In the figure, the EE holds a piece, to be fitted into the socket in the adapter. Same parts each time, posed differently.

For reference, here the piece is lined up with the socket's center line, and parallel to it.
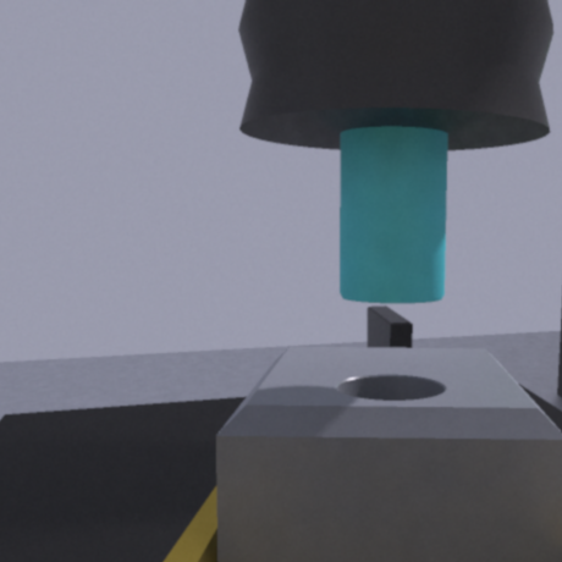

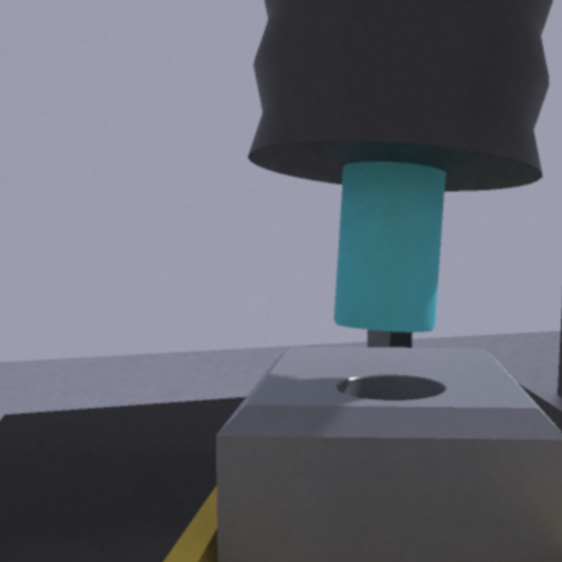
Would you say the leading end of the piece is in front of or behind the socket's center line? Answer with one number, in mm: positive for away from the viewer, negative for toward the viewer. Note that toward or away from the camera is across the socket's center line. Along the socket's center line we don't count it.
1.5

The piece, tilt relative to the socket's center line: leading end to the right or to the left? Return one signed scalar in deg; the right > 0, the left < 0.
-3.1

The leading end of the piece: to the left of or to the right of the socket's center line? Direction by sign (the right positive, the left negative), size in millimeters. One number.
-0.6

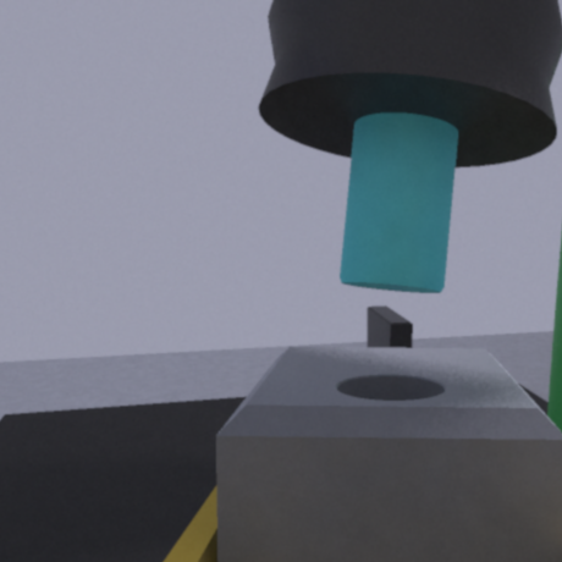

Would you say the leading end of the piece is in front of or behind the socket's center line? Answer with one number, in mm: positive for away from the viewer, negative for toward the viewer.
0.0

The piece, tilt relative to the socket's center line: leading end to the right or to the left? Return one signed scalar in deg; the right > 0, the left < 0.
-4.6

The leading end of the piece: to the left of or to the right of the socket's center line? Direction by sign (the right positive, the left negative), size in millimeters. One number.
-0.1

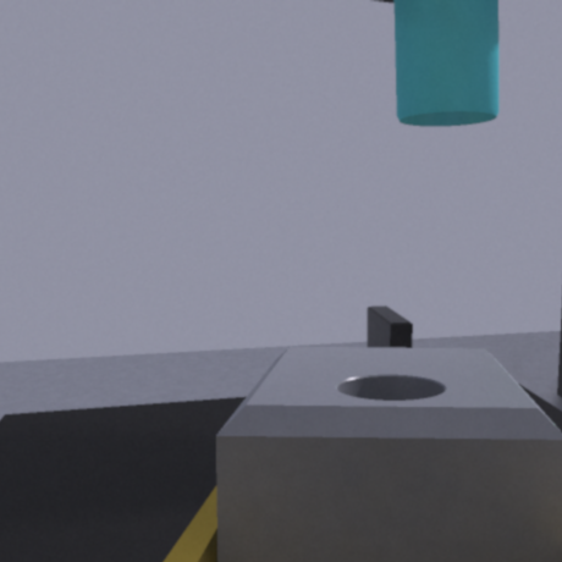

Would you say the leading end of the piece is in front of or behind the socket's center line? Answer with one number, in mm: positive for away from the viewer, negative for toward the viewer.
3.6

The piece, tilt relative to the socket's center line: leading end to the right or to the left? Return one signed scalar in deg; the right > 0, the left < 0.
2.1

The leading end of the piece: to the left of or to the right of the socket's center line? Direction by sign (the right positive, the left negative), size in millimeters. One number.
4.5

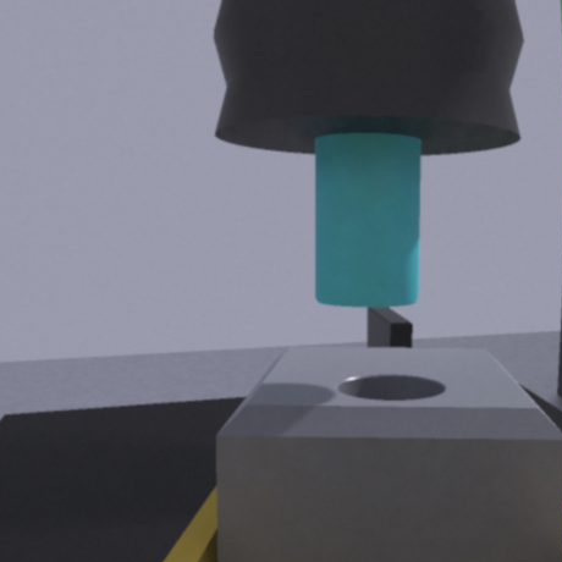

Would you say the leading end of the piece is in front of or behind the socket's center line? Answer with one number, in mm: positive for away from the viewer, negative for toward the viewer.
0.7

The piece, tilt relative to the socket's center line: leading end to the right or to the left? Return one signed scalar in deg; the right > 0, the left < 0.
0.0

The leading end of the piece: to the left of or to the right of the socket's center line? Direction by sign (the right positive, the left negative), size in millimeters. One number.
-2.1

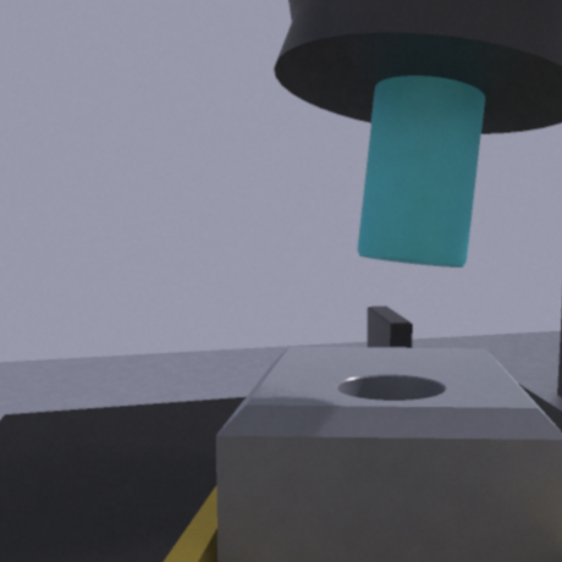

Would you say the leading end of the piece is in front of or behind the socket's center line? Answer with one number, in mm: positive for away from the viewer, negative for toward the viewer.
-2.1

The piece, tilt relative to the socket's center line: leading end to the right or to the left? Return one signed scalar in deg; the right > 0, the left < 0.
-5.6

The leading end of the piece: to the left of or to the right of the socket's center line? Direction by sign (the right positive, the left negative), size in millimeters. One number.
1.5

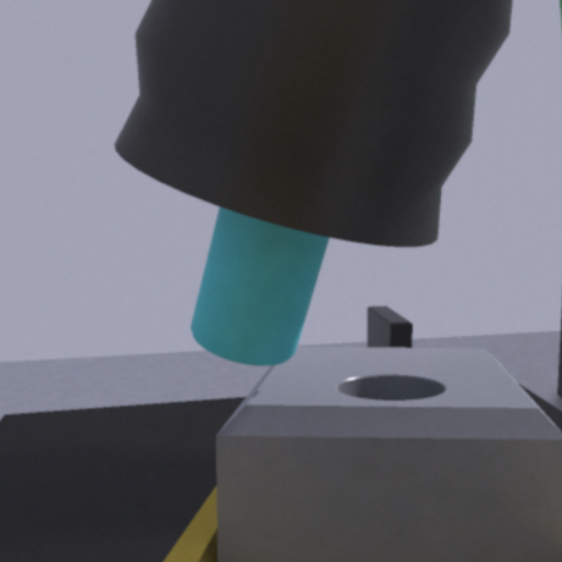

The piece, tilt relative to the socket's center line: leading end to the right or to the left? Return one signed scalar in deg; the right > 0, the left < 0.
-15.6

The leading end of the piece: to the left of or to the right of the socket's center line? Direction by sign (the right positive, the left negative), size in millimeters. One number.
-12.4

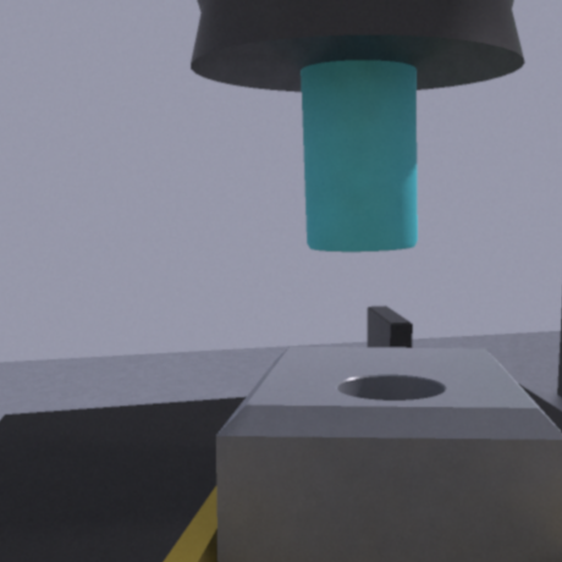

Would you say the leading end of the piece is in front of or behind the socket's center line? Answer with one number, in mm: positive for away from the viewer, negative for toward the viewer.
-2.5

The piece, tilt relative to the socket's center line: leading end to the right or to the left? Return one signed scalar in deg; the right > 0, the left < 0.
1.6

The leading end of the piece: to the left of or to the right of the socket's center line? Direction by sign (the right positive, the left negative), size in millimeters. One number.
-2.5
